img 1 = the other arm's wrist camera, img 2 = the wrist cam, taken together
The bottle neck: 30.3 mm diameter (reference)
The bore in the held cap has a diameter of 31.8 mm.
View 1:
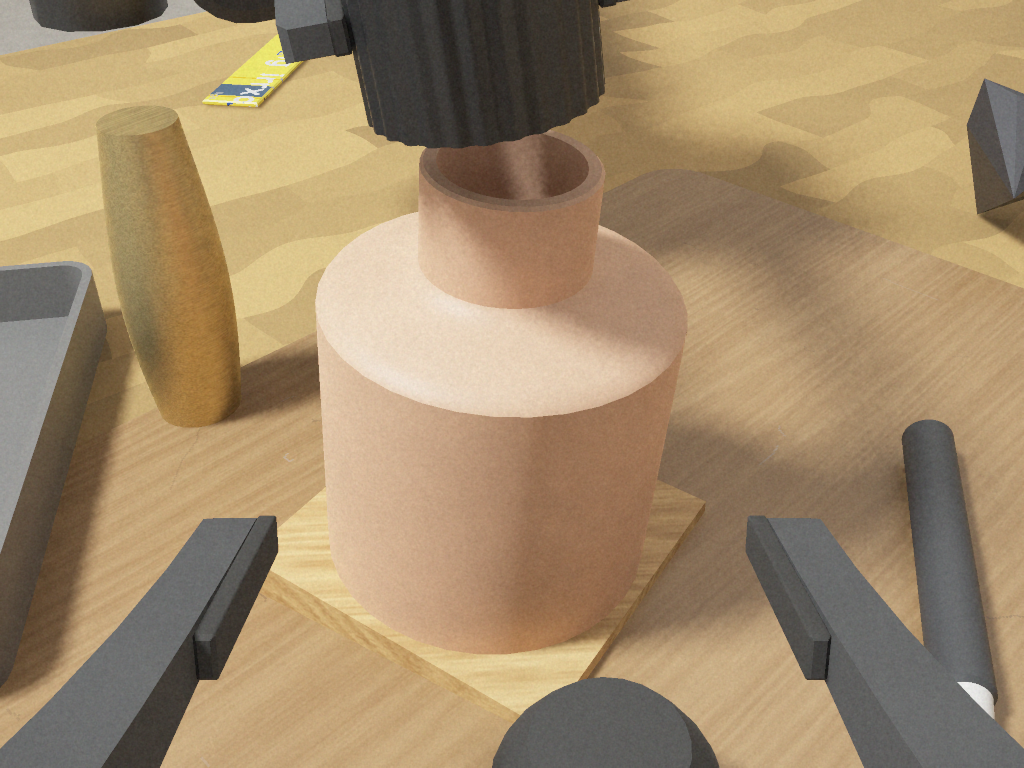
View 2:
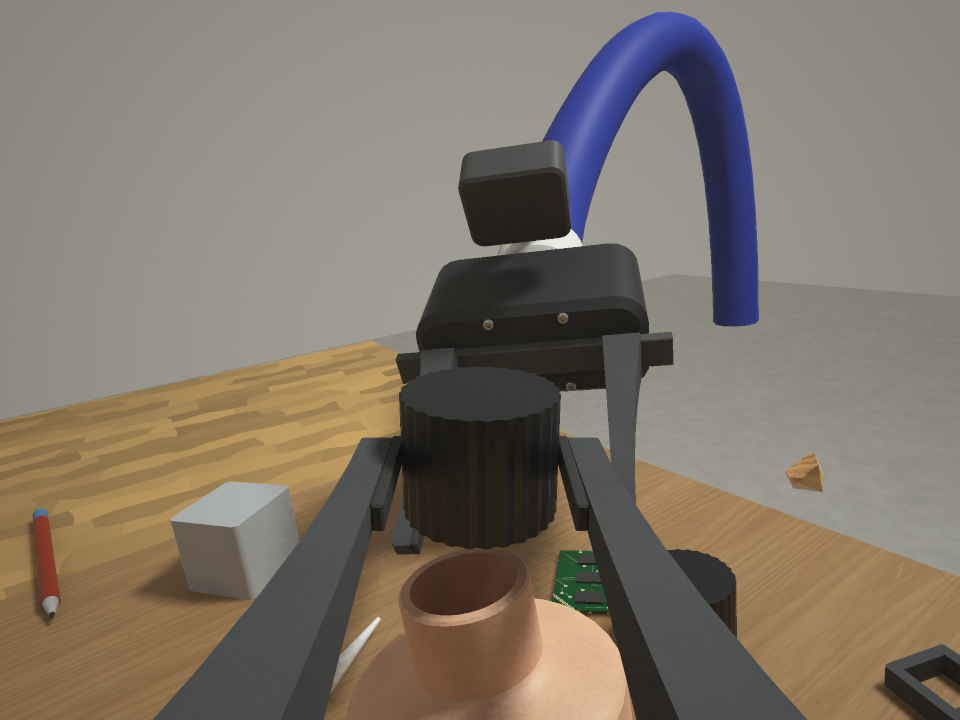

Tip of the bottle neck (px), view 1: [512, 162]
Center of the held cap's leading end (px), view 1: [485, 99]
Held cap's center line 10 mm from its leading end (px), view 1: [475, 31]
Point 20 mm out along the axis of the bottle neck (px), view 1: [521, 41]
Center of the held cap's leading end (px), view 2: [479, 505]
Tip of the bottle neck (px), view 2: [463, 581]
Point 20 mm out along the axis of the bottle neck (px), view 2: [446, 500]
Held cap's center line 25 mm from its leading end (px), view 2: [479, 405]
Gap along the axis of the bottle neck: 14.1 mm
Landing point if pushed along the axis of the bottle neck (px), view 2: [490, 560]
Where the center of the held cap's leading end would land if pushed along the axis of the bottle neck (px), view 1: [481, 185]

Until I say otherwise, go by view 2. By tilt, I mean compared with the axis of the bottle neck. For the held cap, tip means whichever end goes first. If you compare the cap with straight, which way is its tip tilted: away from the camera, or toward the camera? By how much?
Away from the camera, 7 degrees

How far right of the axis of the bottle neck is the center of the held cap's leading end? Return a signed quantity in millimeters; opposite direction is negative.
7.2

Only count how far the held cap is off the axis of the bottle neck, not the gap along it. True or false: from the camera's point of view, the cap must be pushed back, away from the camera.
False

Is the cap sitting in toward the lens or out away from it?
out

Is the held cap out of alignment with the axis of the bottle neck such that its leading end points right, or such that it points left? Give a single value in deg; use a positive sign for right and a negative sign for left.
-10

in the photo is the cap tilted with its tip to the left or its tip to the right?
left
